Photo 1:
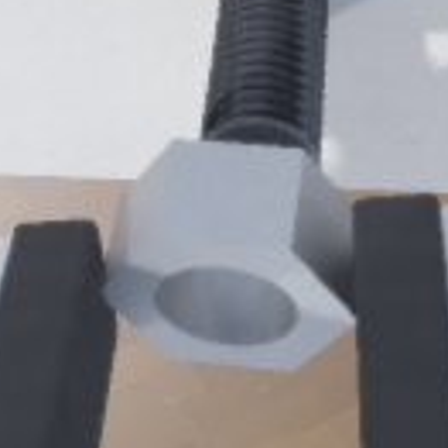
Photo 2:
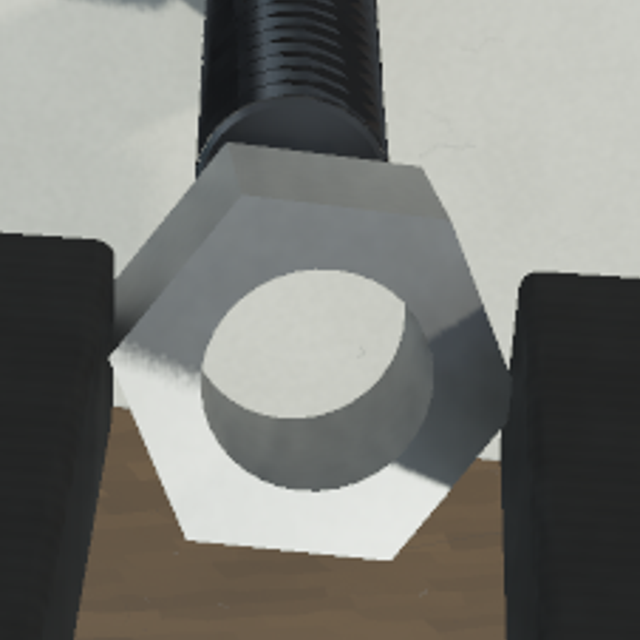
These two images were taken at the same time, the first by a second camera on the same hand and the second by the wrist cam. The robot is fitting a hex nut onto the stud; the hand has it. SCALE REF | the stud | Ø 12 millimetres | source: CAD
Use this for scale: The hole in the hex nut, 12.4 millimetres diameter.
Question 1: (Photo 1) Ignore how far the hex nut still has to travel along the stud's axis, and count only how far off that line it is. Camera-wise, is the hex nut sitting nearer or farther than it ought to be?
nearer
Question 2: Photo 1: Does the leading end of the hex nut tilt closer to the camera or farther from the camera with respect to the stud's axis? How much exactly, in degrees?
13° closer
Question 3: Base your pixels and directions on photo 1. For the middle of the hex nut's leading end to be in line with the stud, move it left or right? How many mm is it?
1 mm right
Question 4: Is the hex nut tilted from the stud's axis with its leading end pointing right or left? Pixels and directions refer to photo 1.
right
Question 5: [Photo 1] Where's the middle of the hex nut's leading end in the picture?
(242,207)
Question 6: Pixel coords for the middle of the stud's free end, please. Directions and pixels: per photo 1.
(258,169)
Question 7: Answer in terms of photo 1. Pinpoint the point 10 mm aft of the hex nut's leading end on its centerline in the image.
(226,305)
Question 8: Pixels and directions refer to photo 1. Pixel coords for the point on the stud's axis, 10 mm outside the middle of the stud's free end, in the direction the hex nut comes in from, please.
(251,243)
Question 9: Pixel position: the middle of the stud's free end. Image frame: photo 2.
(292,186)
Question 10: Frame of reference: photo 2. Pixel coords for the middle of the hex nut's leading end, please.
(296,315)
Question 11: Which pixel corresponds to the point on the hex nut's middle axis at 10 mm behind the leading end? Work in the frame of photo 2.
(317,380)
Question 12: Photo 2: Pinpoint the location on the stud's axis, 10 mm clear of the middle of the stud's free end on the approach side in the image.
(292,273)
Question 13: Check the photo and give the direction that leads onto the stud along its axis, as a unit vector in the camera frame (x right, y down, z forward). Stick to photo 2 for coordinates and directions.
[0.00, -0.42, 0.91]
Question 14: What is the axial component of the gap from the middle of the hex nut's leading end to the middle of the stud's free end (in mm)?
9
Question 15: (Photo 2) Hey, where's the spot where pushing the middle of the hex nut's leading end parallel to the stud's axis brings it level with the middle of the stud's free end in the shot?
(296,236)
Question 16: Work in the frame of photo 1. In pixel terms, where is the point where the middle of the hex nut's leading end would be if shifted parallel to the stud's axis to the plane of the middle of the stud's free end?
(249,142)
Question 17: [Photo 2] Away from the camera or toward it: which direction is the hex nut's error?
Away from the camera.
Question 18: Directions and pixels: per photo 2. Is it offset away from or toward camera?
Away
